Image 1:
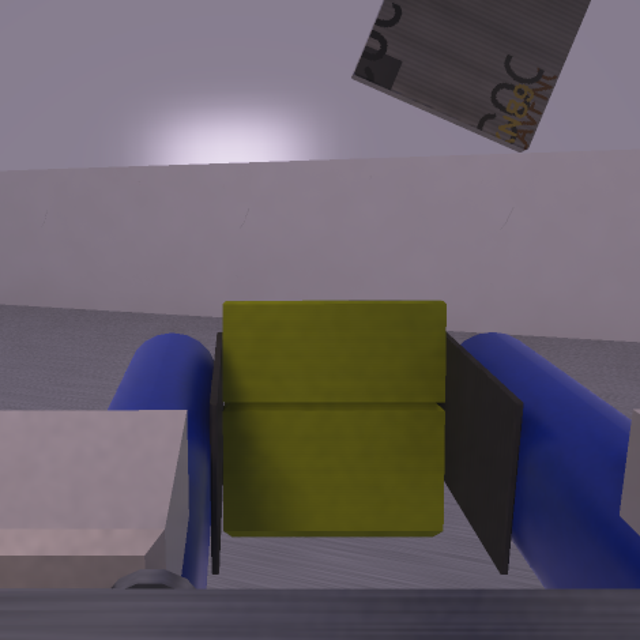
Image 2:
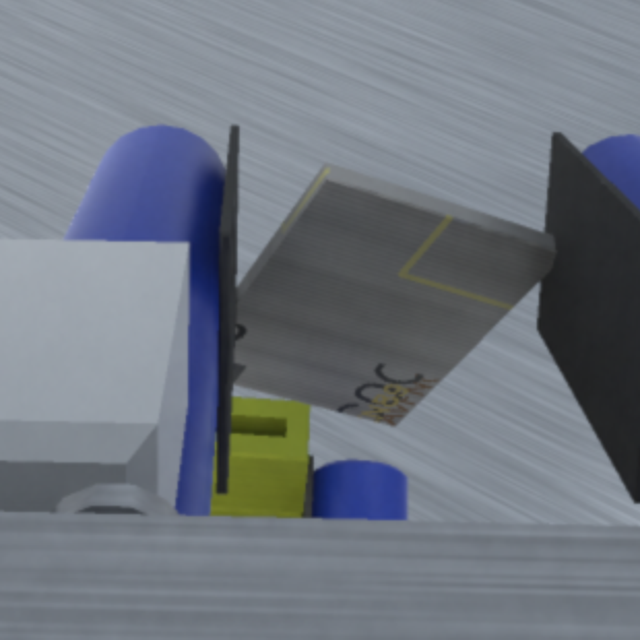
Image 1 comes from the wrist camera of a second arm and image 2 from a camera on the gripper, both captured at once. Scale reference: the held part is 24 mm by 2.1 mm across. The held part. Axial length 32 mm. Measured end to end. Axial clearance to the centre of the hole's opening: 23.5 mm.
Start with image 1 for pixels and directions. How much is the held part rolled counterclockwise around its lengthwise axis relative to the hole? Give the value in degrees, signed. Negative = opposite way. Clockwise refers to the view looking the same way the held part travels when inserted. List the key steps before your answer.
Across its leading end, its midline runs from (352, 76) to (524, 152)
Matched to the hole, that would run from (351, 77) to (526, 151)
So it's rolled about 3° counterclockwise
Final answer: +3
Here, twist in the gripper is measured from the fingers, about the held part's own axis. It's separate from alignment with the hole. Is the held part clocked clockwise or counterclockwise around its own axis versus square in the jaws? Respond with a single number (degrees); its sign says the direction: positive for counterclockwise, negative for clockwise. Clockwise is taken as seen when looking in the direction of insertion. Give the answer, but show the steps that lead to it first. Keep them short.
Across its leading end, its midline runs from (352, 76) to (524, 152)
Square in the fingers, that would run from (351, 76) to (524, 152)
So it's rolled about 0°
Final answer: 0
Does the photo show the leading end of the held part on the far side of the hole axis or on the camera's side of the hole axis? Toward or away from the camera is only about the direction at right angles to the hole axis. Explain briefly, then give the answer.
Image 1: leading end at (438, 114), hole at (330, 300)
Image 2: leading end at (292, 393), hole at (188, 420)
Let g be the gap along the axis, d the offset away from image 1's camera, and s the offset to the right in image 1
s ≈ 13.9 mm
In image 1 it looks 23.5 mm out along the axis: 1.0 g + 0.01 d = 23.5
In image 2 it looks 2.3 mm out along the axis: 0.51 g + 0.82 d - 0.26 s = 2.3
Solving: g = 23.6 mm, d = -7.4 mm
Final answer: Camera's side
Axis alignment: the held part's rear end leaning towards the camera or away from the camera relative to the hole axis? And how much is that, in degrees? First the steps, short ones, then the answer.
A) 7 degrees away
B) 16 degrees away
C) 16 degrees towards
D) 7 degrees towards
If it were straight, the held part would be seen about 102° from end-on
It's seen about 109° from end-on
Its rear end leans 109 - 102 = 7° away from the camera, so its leading end points towards the camera
Final answer: A
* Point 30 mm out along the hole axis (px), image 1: (331, 83)
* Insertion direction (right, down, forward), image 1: [0.00, 1.00, 0.06]
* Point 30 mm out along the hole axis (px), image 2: (183, 274)
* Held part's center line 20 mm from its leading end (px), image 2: (384, 285)
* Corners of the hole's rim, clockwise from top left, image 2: (92, 404), (287, 418), (286, 437), (89, 423)
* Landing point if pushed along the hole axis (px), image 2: (283, 499)
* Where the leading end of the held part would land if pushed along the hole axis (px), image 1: (436, 301)
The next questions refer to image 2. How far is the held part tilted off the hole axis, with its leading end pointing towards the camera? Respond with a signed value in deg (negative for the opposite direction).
+1
